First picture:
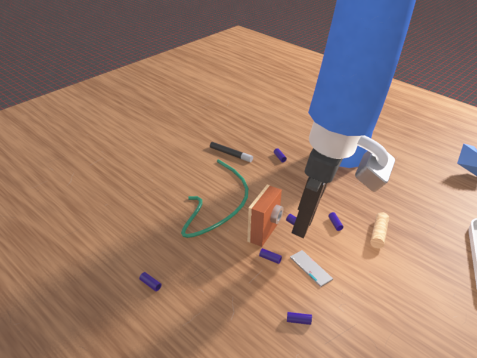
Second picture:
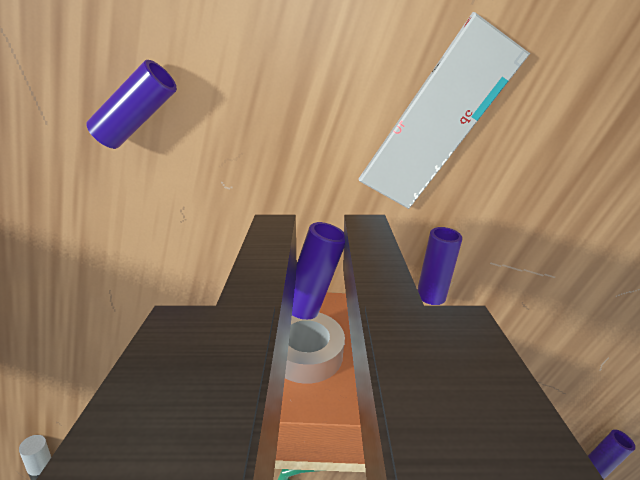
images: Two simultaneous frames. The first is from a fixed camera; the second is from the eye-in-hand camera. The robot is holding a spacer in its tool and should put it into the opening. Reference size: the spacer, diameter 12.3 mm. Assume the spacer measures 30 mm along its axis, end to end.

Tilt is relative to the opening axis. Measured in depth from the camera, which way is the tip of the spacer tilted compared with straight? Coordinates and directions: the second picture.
Toward the camera
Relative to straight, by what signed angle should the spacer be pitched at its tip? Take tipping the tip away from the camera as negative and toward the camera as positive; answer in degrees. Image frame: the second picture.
-3°
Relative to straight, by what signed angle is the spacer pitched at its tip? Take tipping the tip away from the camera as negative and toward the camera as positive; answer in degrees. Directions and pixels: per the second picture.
+3°
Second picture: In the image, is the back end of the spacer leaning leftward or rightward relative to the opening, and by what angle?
Rightward, 14°
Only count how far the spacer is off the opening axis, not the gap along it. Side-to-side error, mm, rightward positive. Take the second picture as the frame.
-3 mm
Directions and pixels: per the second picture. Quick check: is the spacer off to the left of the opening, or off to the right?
It's off to the left.
